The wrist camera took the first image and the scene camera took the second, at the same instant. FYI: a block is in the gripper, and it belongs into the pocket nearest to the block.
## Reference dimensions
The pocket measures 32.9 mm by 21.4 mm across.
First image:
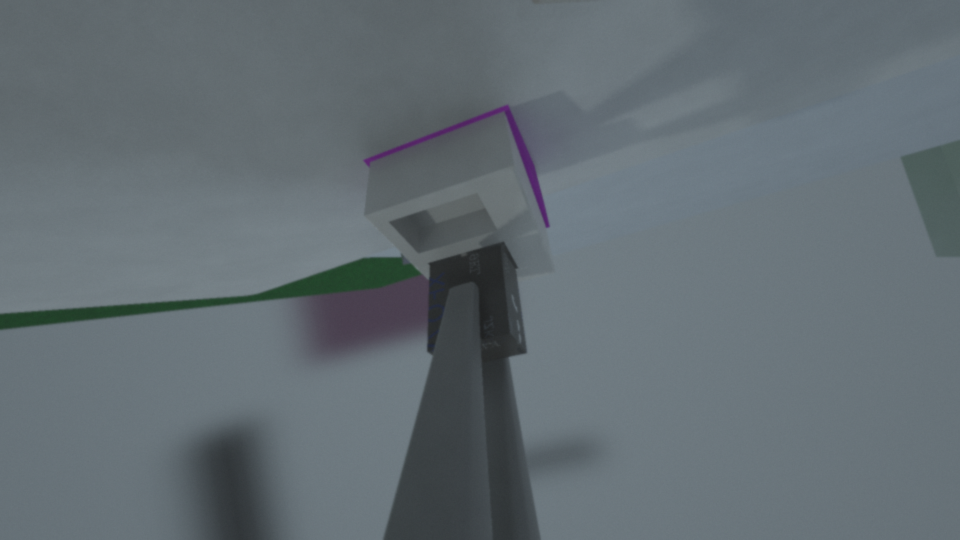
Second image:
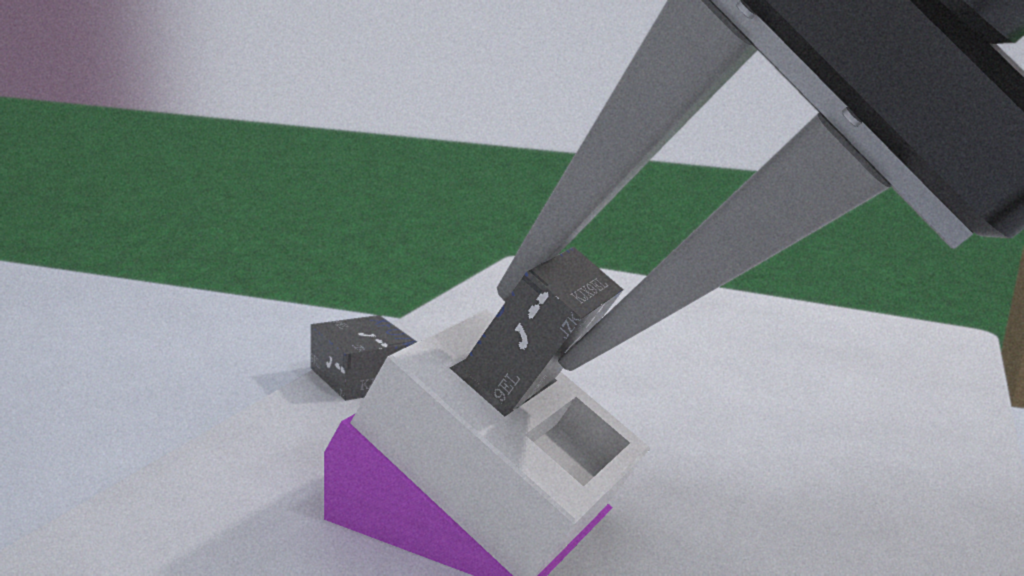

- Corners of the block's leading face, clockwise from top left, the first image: (429, 266), (500, 244), (516, 270), (450, 288)
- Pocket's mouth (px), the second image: (505, 374)
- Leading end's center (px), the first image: (473, 268)
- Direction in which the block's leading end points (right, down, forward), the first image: [-0.05, -0.82, 0.57]
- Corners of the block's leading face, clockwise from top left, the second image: (460, 366), (509, 335), (556, 376), (510, 412)
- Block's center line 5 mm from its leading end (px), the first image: (474, 278)

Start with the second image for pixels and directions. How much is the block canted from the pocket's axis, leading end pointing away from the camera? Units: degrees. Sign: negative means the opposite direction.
0
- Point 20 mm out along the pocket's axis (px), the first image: (477, 308)

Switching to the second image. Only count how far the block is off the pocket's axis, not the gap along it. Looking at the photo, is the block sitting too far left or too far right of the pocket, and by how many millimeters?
Too far right, 1 mm

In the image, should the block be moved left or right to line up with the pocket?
Left

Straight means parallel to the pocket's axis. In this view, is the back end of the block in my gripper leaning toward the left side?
No

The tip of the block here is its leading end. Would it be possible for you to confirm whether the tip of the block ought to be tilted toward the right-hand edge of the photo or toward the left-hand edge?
It ought to be tilted toward the right-hand edge.
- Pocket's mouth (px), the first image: (474, 265)

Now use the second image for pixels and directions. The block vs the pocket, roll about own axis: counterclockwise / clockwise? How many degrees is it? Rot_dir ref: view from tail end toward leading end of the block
Counterclockwise, 2 deg

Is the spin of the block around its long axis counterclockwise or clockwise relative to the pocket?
Counterclockwise
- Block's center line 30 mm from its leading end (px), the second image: (564, 298)
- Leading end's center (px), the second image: (510, 372)
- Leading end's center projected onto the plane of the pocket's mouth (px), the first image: (473, 264)
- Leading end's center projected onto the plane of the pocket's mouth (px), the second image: (507, 376)
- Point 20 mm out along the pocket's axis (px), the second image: (537, 324)

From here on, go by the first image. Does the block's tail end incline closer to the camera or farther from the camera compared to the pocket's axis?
Closer
